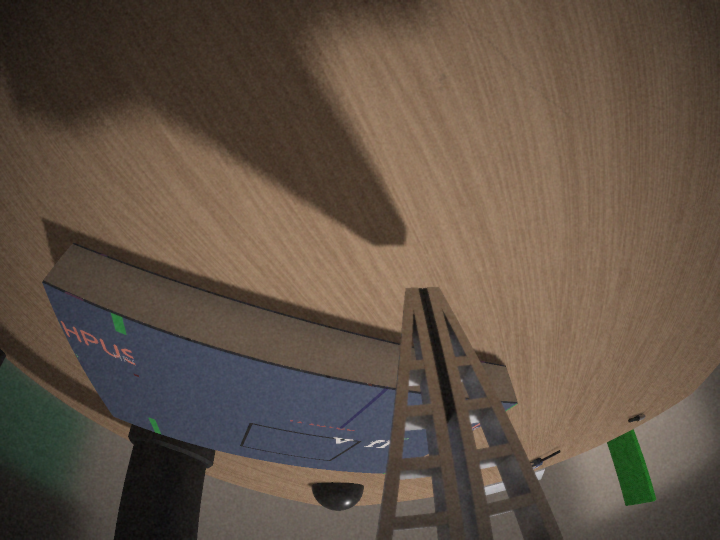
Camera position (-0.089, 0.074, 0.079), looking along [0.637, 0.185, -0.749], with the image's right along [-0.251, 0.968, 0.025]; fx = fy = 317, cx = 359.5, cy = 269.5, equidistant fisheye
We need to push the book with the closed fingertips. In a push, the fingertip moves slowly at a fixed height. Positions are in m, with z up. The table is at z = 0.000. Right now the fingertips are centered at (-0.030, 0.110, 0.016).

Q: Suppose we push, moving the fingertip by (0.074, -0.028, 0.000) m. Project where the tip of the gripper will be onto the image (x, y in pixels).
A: (298, 395)

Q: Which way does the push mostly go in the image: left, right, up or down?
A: left

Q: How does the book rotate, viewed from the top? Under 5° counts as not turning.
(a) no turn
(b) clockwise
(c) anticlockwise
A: a

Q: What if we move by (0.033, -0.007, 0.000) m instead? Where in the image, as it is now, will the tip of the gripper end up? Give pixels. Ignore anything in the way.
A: (367, 354)

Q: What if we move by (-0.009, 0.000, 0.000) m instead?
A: (433, 272)
